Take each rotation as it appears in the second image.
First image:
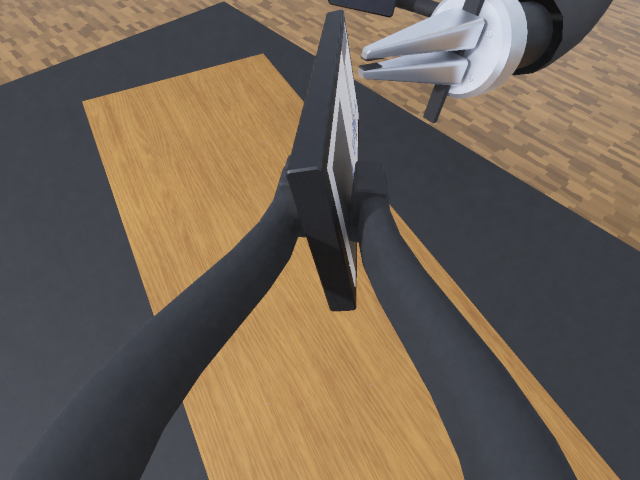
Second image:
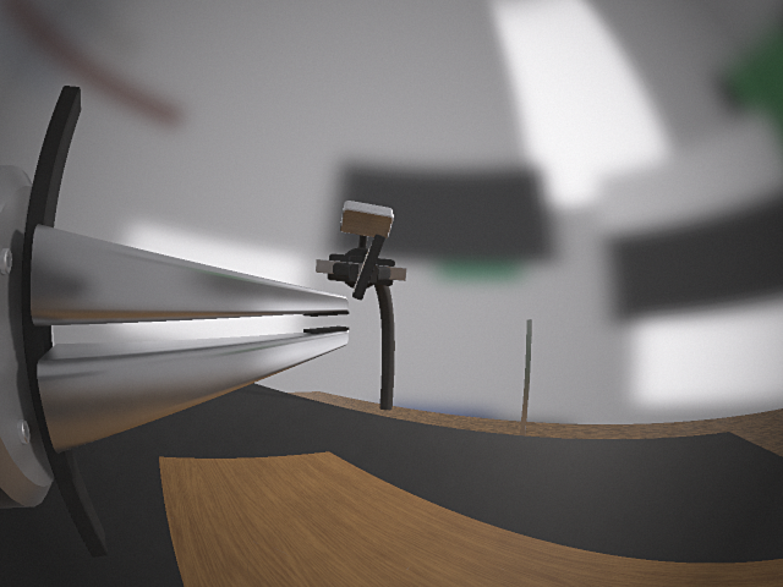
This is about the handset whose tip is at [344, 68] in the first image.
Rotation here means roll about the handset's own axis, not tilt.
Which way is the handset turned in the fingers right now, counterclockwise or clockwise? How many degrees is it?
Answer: Clockwise, 14.8 degrees

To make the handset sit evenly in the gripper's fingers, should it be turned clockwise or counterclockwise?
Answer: Counterclockwise
